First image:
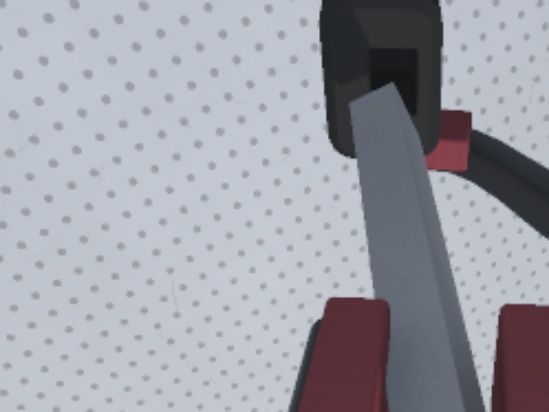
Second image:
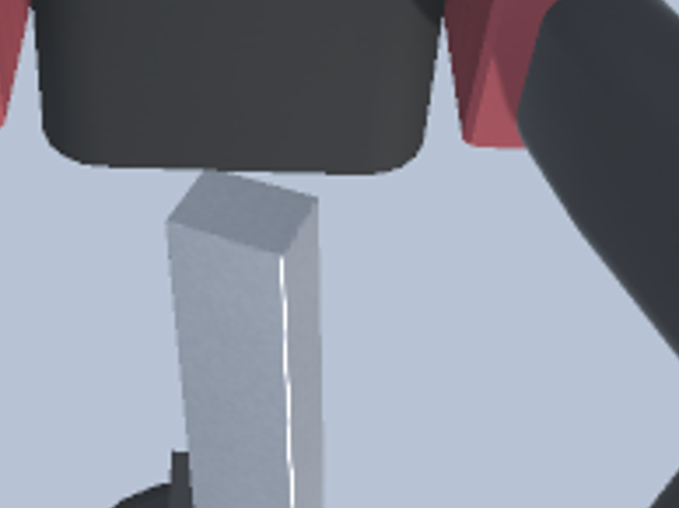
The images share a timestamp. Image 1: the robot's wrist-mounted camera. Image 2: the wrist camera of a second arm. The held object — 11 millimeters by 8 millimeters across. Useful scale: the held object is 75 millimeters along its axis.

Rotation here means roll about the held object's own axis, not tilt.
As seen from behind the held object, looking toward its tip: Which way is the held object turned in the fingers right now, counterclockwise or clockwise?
counterclockwise
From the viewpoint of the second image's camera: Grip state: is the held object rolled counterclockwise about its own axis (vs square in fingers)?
no
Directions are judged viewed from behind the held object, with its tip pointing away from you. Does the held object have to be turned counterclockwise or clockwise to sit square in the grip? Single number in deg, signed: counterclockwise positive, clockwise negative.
-23.7
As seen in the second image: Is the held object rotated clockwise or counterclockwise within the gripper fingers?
clockwise
